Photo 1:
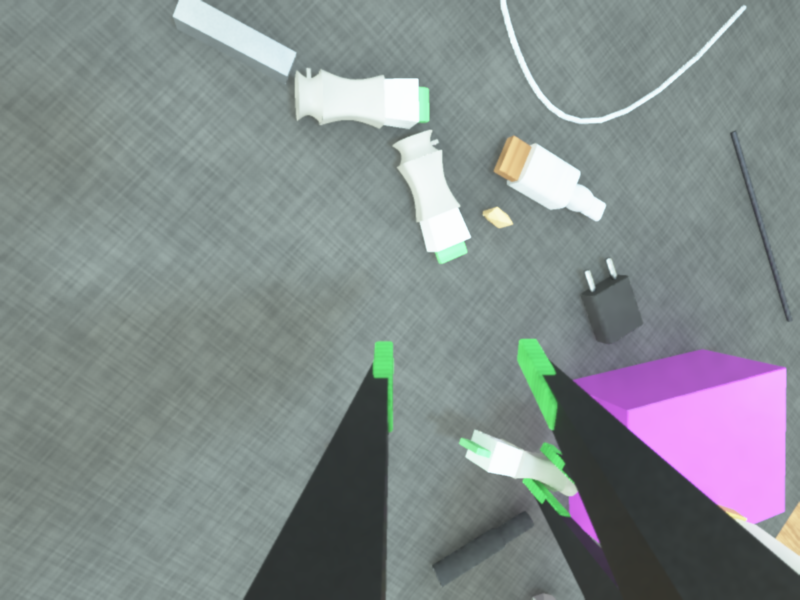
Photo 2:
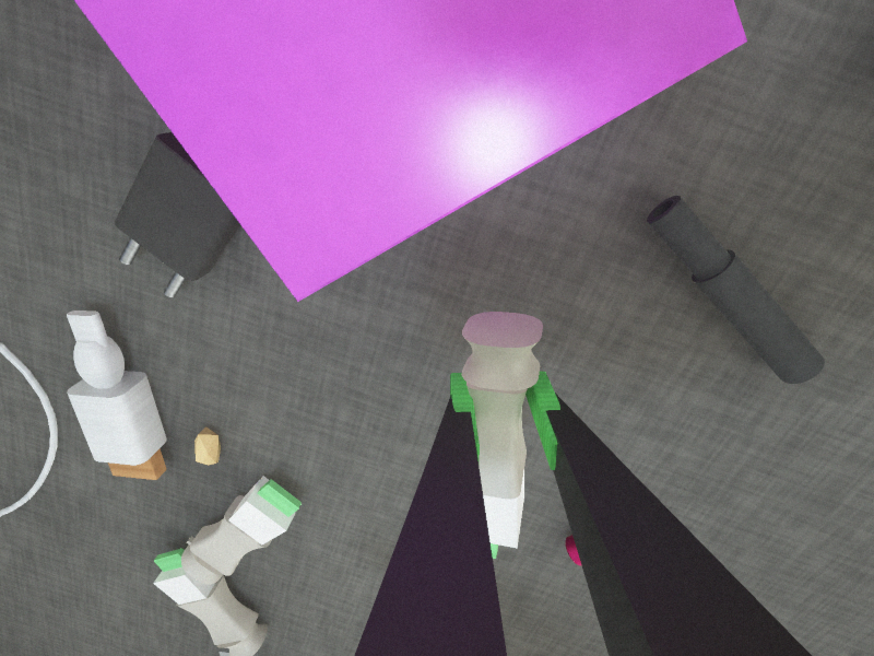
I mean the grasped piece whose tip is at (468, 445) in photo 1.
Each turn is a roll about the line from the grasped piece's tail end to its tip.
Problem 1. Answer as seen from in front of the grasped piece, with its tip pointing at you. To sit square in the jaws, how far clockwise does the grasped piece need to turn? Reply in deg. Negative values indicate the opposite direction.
15.0
